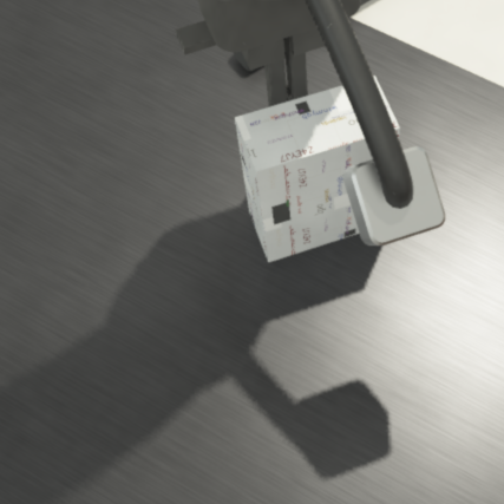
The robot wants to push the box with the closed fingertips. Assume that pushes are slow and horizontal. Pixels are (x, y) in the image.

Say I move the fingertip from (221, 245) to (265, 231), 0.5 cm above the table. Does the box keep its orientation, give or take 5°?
Yes

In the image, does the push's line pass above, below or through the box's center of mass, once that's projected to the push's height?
Through it

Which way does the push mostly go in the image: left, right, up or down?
right
